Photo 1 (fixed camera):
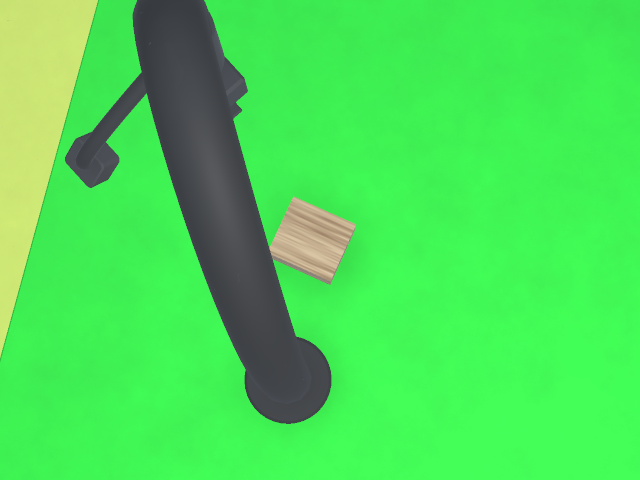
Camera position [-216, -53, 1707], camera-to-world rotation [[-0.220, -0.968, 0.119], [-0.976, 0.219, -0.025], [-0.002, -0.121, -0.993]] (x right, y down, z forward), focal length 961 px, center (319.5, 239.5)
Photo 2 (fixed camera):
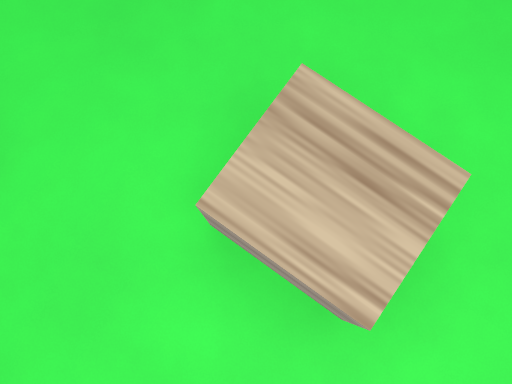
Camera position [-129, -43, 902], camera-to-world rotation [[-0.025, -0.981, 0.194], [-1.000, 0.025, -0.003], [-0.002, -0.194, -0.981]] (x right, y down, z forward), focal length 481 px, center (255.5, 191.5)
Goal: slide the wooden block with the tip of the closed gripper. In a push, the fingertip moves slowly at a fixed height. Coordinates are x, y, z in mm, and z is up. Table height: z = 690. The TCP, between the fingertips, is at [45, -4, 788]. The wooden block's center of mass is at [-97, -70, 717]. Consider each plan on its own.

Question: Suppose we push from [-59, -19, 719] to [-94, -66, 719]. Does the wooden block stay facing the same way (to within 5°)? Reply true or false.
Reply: true

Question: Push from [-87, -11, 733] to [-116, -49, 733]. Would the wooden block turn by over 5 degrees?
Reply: Yes

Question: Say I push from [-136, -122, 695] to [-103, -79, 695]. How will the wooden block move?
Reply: It slides along with almost no turn.

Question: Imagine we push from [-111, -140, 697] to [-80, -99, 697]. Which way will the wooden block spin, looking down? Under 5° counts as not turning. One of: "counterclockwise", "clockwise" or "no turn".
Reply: counterclockwise

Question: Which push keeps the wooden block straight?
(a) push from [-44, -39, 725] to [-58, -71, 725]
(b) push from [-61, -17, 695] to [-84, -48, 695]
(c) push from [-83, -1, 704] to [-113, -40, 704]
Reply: (b)

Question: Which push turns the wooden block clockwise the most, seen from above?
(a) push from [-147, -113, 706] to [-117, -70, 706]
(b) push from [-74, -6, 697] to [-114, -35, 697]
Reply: (a)
